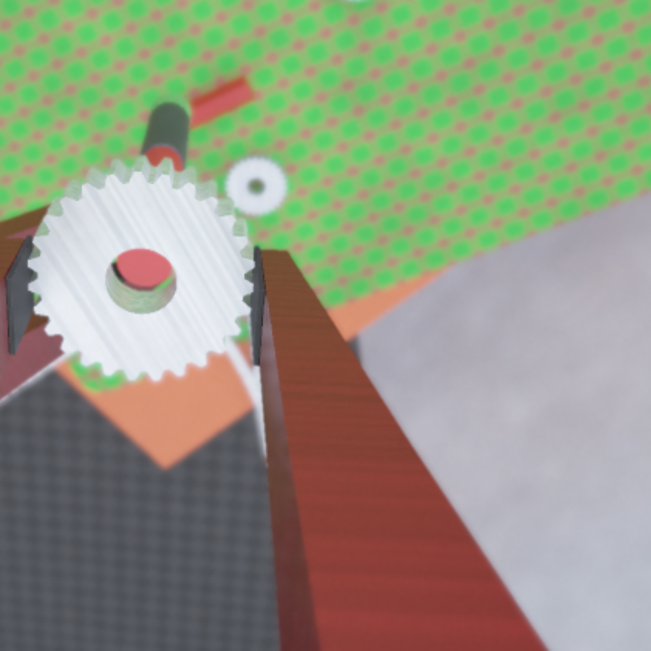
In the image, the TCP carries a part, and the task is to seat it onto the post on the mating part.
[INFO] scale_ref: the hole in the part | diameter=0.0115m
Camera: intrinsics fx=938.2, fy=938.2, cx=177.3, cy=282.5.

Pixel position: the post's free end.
x=145, y=260
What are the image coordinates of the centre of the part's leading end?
x=144, y=260
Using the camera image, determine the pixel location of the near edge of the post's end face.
x=149, y=234
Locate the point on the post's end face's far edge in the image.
x=140, y=285
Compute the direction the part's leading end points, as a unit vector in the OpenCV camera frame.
[0.04, -0.41, 0.91]
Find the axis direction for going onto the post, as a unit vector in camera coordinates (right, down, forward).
[0.04, -0.41, 0.91]
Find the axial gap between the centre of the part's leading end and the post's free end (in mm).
26
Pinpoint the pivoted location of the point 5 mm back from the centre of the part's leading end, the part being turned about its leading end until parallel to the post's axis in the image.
x=142, y=272
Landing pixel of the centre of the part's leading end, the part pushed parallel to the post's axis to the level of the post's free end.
x=153, y=208
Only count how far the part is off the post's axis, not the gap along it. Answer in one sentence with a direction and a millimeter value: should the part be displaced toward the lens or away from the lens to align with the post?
It should be displaced 11 mm away from the lens.
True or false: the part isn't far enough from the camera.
True
